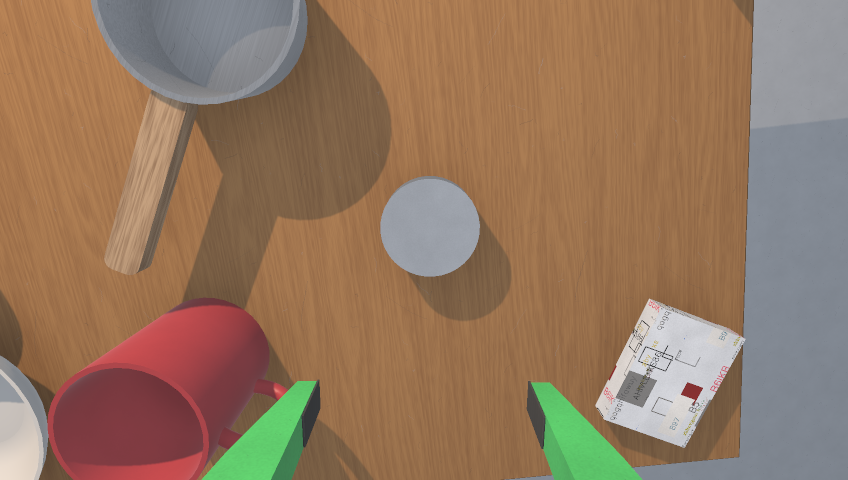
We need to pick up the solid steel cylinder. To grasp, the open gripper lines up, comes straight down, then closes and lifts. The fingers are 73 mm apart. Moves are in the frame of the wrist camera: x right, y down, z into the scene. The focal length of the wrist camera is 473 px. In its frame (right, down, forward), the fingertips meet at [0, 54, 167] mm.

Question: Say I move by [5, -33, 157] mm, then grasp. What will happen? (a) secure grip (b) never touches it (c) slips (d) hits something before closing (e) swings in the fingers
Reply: c
